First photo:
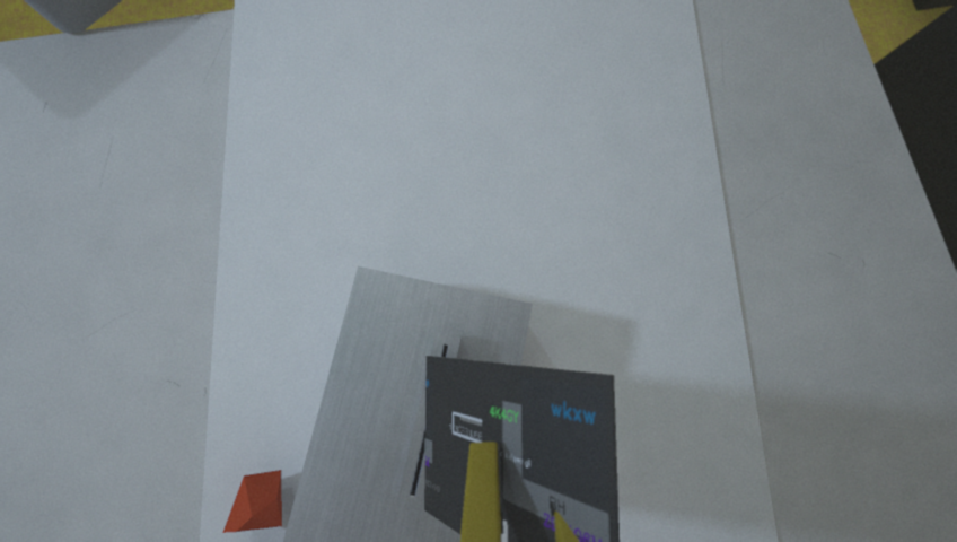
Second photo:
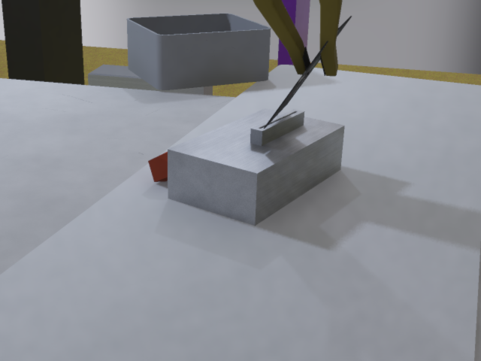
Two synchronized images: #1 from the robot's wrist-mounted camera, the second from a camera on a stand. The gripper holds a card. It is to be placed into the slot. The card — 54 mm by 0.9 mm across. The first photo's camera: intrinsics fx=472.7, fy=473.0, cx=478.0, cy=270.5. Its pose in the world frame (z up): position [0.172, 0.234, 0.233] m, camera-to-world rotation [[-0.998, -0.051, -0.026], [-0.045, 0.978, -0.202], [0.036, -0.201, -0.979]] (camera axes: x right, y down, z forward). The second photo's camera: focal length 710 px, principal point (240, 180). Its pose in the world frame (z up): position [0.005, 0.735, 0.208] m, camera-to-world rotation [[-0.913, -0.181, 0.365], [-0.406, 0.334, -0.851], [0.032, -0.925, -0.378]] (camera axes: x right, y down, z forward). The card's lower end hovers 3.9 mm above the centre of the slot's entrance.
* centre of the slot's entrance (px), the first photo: (429, 418)
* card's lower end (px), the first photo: (426, 431)
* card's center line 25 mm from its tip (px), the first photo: (463, 445)
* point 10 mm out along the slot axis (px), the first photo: (428, 421)
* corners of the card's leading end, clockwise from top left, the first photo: (425, 359), (427, 359), (426, 505), (424, 506)
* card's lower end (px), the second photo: (275, 115)
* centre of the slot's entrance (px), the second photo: (278, 119)
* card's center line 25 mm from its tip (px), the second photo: (294, 91)
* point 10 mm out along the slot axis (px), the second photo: (279, 106)
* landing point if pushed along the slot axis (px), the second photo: (275, 120)
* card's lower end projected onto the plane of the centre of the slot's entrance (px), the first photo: (426, 429)

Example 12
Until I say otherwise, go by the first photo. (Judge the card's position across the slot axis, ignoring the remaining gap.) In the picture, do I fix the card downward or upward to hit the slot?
Fix it upward in the picture.

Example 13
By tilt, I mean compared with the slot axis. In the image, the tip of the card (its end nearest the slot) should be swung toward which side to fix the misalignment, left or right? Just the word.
right

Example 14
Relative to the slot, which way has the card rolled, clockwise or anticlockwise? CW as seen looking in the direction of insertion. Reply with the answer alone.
anticlockwise

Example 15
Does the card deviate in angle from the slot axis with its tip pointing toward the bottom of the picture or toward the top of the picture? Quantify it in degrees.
4 degrees up
